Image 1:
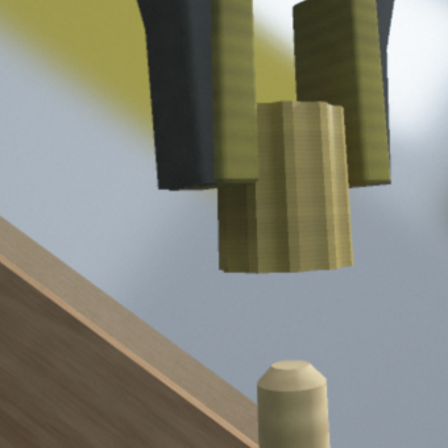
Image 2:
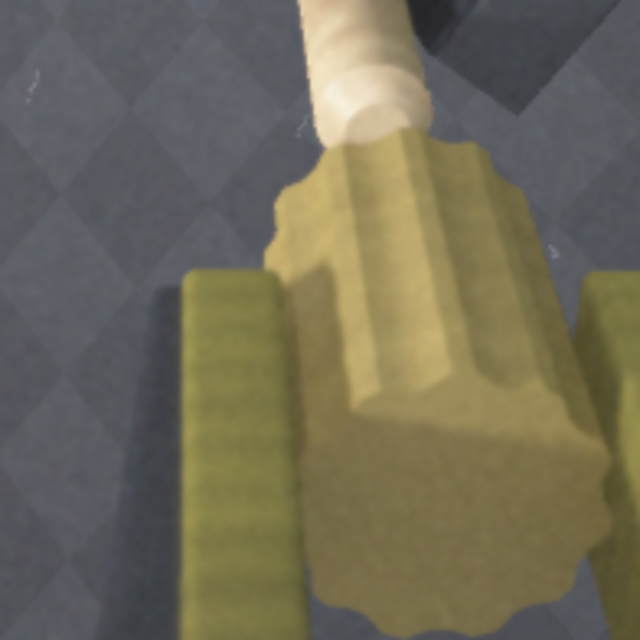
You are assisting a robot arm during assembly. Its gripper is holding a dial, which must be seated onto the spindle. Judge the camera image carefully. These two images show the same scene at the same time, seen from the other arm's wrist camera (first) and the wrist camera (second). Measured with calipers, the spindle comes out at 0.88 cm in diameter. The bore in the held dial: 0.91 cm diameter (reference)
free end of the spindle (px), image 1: (290, 364)
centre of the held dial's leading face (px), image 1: (286, 266)
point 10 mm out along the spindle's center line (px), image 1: (286, 282)
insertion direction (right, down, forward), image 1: [0.04, 0.98, -0.21]
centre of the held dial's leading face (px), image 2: (399, 244)
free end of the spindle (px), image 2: (377, 132)
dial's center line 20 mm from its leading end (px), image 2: (449, 500)
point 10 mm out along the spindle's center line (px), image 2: (395, 224)
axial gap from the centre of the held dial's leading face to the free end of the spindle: 12 mm
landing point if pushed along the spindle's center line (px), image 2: (377, 132)
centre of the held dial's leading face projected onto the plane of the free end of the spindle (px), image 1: (290, 364)
